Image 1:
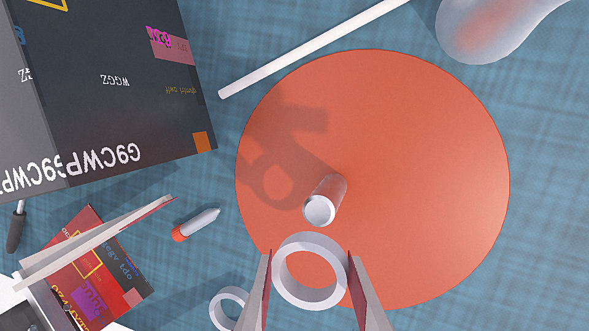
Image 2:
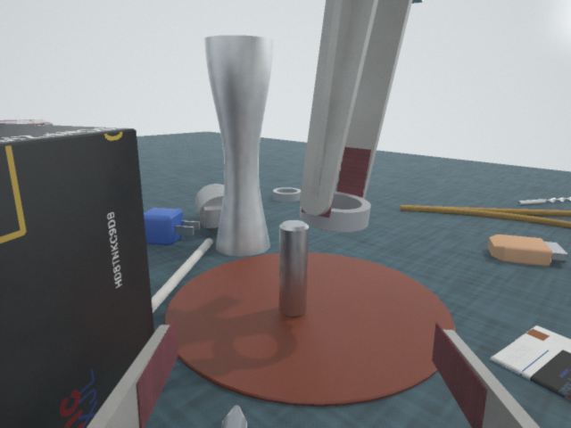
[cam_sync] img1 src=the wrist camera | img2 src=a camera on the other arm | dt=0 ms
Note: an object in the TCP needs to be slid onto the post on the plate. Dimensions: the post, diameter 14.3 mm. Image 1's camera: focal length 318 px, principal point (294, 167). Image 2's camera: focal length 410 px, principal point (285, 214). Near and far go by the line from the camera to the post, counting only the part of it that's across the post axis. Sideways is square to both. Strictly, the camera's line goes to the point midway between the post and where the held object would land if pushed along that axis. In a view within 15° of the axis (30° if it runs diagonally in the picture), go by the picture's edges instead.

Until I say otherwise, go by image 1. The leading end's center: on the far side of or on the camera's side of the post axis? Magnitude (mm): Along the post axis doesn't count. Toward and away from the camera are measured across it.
far side, 19.5 mm
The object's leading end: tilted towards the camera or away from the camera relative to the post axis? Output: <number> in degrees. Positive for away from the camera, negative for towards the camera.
-5
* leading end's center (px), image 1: (312, 264)
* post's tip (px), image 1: (317, 212)
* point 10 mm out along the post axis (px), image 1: (312, 220)
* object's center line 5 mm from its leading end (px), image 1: (309, 271)
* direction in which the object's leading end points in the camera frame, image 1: [0.27, -0.28, 0.92]
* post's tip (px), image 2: (294, 223)
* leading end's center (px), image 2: (333, 219)
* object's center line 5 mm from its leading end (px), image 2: (334, 209)
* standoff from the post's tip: 5.8 mm
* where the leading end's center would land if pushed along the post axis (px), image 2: (332, 231)
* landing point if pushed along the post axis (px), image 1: (315, 258)
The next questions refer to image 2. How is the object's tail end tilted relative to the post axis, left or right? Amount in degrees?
right, 5°
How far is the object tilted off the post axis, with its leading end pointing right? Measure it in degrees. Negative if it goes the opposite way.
-5
